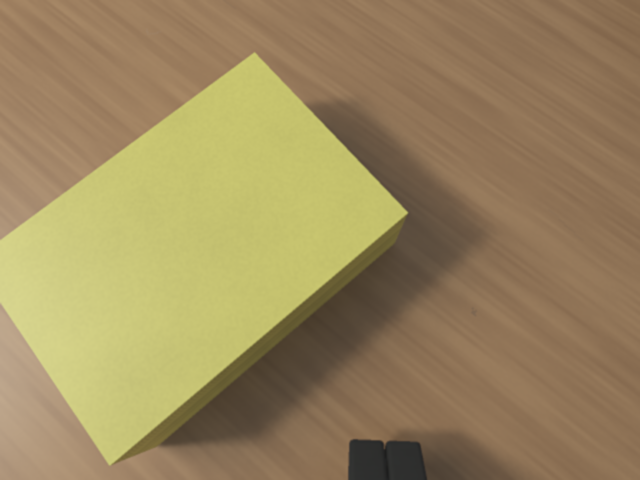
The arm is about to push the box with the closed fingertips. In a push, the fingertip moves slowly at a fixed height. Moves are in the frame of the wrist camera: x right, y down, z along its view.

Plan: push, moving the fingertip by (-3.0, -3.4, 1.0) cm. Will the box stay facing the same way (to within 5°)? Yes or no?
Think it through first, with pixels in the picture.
The push goes from (382, 470) to (244, 302).
In the picture, it goes mostly up.
The center of mass is at (205, 251). Projected to the push's height, it's at (211, 257).
The push's line passes through the center of mass.
Pushing up, through the center of mass, slides it with almost no turn.
Answer: Yes
